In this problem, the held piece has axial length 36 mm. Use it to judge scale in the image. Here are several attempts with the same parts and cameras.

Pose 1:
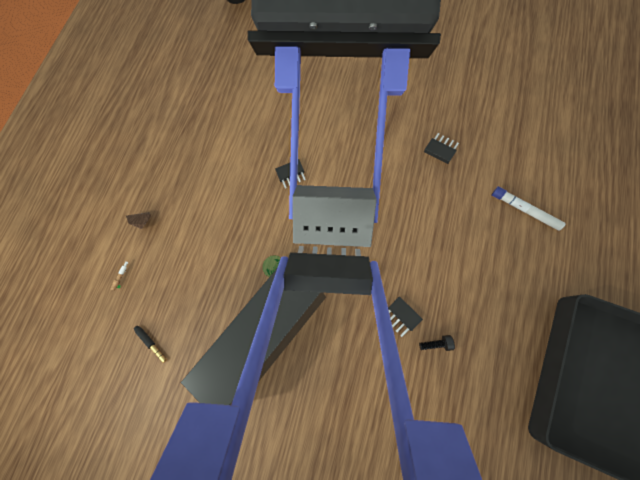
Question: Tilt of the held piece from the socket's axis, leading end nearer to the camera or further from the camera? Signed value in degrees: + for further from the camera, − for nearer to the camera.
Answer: 0
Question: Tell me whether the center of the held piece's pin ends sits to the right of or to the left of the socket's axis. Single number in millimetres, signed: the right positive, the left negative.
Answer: 0.0
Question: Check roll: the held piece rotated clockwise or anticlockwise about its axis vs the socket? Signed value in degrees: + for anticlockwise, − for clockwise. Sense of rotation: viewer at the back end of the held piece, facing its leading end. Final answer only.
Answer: 0
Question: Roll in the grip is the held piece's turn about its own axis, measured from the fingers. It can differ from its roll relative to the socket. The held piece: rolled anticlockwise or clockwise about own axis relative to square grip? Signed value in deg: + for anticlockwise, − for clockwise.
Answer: 0
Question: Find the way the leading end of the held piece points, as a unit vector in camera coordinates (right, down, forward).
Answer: [0.07, -0.45, 0.89]

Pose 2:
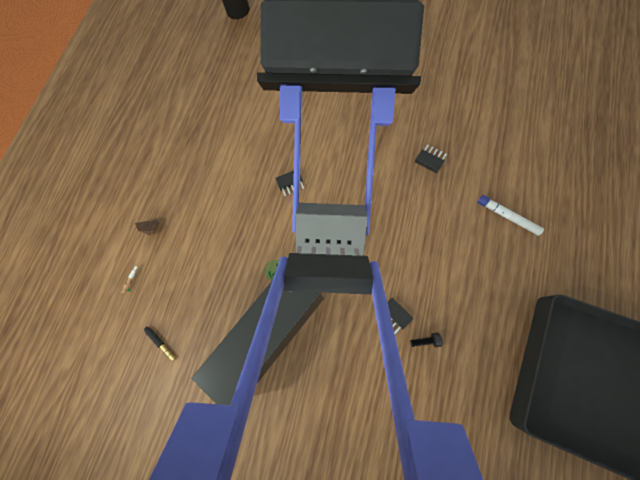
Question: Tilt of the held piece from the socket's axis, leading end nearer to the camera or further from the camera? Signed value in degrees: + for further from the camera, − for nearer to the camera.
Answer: 0
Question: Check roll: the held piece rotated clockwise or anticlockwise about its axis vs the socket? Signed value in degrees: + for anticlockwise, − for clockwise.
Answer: 0
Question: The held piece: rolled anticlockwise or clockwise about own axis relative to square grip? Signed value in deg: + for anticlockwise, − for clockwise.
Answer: 0
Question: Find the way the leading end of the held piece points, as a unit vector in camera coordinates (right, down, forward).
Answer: [0.04, -0.45, 0.89]

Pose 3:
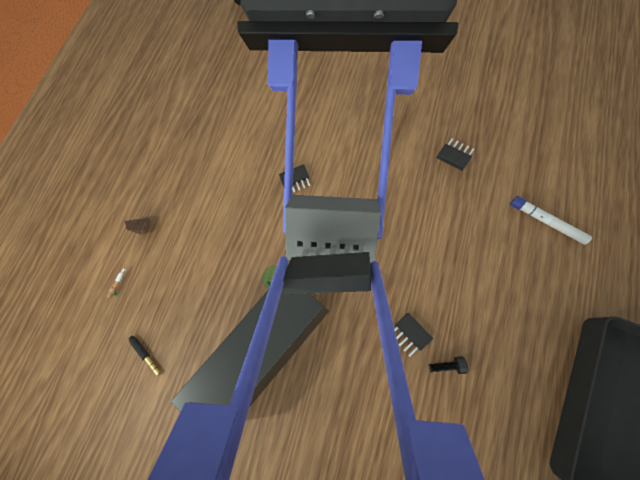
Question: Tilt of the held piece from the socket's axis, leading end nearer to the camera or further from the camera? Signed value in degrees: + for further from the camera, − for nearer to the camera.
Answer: -2
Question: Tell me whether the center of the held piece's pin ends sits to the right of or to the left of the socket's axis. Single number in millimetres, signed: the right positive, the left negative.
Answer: 3.3
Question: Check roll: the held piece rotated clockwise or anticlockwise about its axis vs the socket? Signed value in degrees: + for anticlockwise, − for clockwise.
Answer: 11
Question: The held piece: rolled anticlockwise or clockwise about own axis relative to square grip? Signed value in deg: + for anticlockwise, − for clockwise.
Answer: 11
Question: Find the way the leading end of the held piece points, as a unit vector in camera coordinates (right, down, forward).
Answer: [0.16, -0.45, 0.88]

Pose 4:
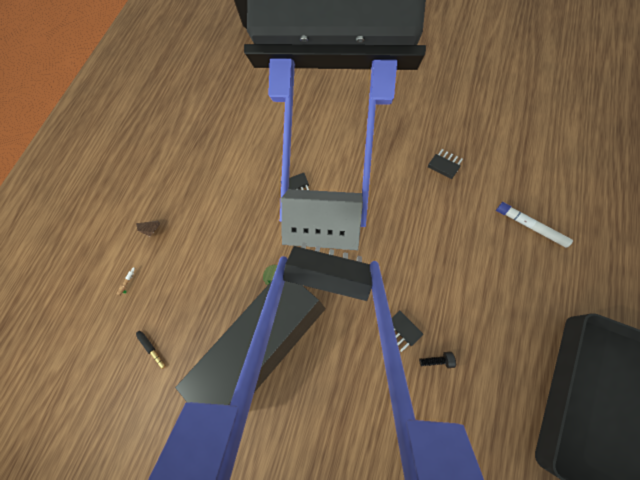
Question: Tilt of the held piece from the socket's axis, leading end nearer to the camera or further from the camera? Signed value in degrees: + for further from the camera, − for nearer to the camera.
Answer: 0
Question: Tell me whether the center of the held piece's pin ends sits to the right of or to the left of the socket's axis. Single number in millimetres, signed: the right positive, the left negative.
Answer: 10.9
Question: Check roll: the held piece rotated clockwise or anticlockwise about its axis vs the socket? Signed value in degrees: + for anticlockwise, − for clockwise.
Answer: -10
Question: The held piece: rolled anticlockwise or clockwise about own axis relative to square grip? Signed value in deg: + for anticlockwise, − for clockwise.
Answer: -10
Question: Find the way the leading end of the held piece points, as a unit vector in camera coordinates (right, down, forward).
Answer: [0.12, -0.39, 0.91]

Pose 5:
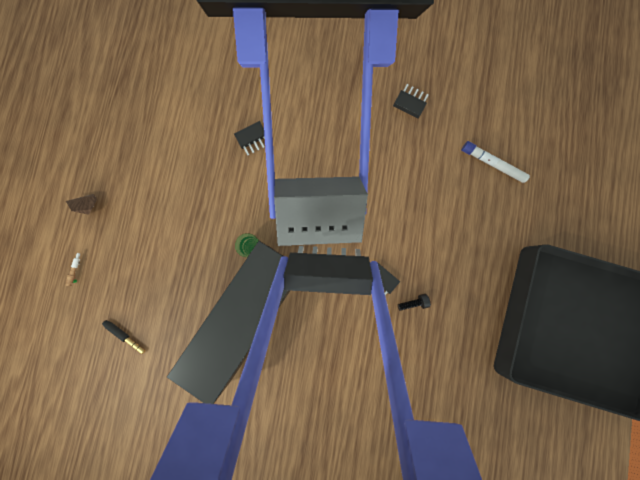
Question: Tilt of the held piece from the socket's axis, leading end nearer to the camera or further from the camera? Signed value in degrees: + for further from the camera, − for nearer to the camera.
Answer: 11
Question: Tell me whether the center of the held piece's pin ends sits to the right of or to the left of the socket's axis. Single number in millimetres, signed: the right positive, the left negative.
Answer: 4.1
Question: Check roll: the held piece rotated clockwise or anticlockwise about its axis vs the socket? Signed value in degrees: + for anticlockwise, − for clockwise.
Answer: -1
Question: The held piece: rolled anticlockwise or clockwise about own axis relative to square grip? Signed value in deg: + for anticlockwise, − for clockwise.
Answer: 0
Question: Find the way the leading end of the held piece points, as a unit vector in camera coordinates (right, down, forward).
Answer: [0.07, -0.45, 0.89]
